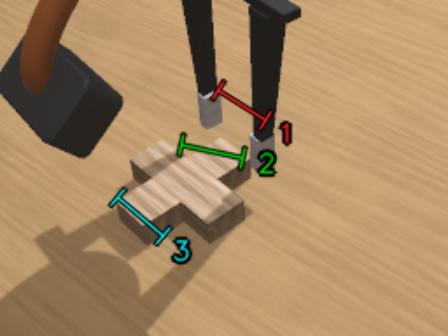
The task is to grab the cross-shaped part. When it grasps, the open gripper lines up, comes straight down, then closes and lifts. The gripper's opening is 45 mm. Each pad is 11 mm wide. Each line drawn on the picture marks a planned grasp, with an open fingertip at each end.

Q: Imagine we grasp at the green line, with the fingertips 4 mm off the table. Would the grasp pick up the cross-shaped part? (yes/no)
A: no
